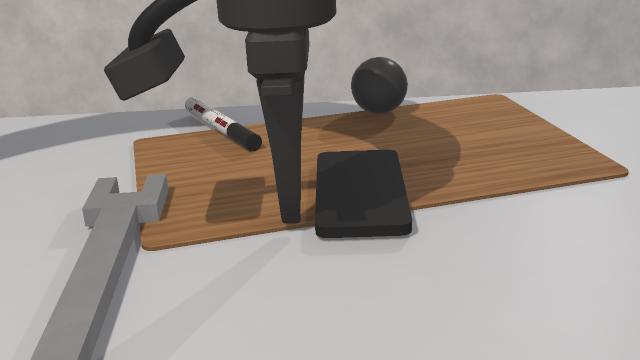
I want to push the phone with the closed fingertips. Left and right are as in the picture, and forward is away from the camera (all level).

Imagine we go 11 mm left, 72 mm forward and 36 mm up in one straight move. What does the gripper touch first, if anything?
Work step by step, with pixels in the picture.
Path of the gripper's tip: (291, 221) to (277, 138)
Height above the table: 4 mm to 40 mm
Nothing is in the way.
Answer: Nothing
